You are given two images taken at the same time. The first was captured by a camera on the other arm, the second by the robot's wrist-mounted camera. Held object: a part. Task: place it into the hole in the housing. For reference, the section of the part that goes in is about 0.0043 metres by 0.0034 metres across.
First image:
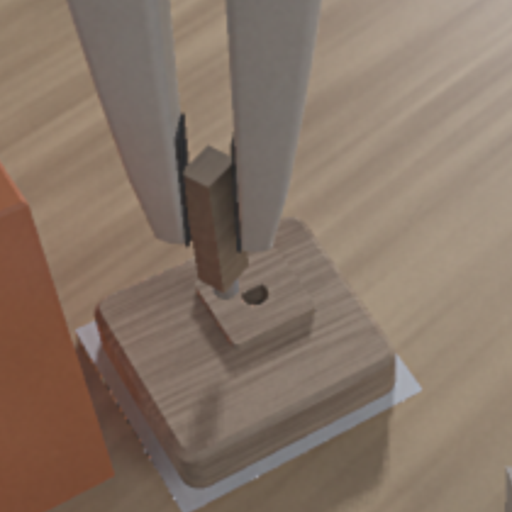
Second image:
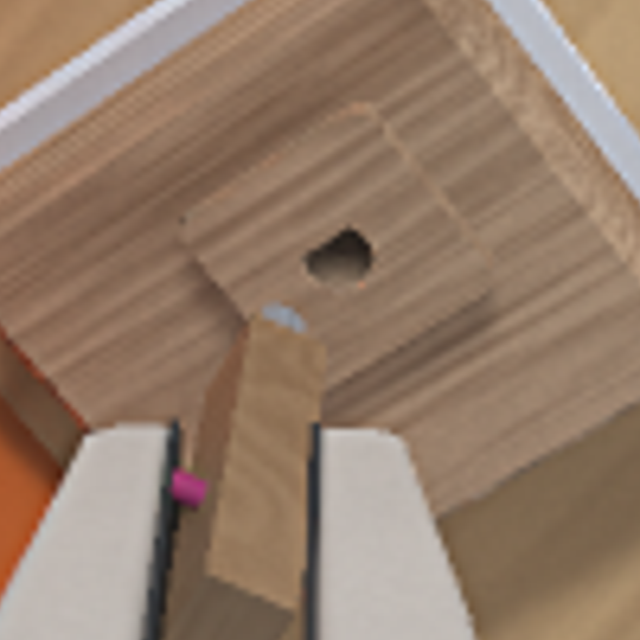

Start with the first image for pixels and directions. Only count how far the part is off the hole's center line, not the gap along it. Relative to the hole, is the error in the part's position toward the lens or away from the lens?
Toward the lens
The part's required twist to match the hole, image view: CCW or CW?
CW
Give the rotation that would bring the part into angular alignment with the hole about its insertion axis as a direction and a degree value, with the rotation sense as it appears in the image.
clockwise 26 deg
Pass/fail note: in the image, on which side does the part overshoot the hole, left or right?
Left
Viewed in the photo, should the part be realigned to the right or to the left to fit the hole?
Right
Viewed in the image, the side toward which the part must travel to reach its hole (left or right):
Right
